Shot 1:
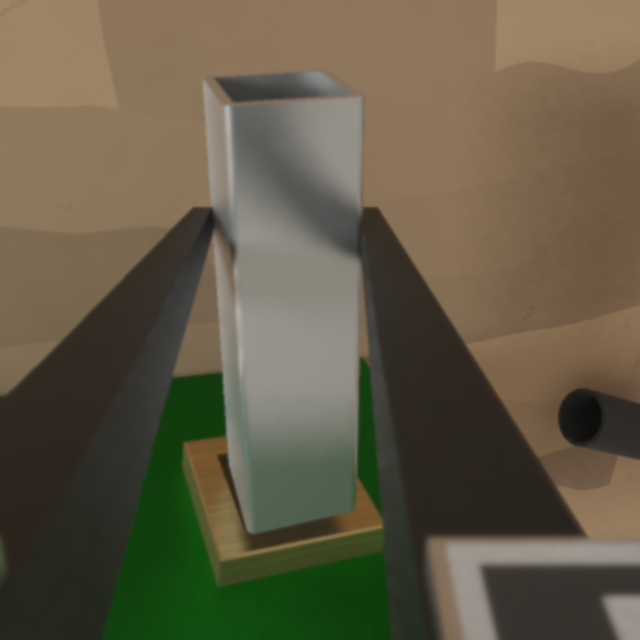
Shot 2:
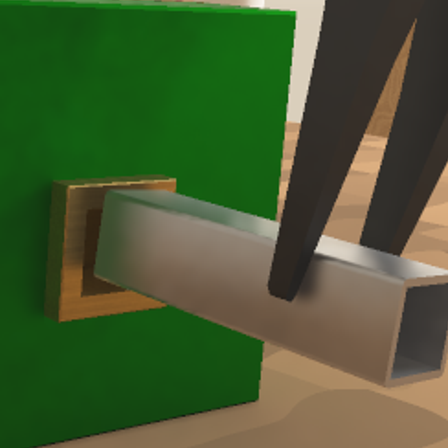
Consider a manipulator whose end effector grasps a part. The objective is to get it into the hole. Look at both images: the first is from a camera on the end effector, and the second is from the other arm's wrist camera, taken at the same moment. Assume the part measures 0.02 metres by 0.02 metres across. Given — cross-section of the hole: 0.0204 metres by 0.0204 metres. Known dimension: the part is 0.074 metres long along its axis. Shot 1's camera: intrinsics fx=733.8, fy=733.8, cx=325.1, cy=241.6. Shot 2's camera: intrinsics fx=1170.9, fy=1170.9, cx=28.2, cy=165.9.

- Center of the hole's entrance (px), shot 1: [280, 481]
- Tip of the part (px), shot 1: [290, 483]
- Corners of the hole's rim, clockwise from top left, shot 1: [216, 454], [311, 440], [348, 509], [243, 529]
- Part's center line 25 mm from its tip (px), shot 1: [287, 371]
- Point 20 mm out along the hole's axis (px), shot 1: [291, 395]
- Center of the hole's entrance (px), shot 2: [119, 249]
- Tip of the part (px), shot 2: [130, 233]
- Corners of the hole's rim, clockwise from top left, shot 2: [87, 209], [157, 203], [150, 288], [80, 297]
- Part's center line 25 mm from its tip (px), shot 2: [214, 260]
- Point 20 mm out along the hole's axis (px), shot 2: [176, 271]
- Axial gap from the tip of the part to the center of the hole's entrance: 3.5 mm
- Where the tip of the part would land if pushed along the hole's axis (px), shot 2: [121, 229]
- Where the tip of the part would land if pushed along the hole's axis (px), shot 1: [288, 498]
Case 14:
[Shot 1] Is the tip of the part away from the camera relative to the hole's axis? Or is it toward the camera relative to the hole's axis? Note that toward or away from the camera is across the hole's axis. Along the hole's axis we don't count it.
Toward
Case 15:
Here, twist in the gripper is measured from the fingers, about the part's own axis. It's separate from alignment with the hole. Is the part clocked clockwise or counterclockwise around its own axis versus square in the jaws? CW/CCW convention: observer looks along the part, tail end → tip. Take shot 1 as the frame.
Counterclockwise
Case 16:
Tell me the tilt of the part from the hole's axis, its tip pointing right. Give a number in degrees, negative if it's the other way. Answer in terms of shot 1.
7
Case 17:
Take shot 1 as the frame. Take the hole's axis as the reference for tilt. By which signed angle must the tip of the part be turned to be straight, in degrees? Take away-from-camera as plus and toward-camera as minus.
-2°
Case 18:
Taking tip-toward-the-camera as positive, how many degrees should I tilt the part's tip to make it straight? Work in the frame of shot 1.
2 degrees
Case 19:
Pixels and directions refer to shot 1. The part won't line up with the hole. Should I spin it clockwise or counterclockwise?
Spin it 4° counterclockwise.
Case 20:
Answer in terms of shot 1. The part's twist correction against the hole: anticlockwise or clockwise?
The twist correction is anticlockwise.
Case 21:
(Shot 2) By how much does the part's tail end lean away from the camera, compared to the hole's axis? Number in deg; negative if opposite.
7
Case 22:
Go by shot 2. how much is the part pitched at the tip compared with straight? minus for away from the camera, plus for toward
+7°
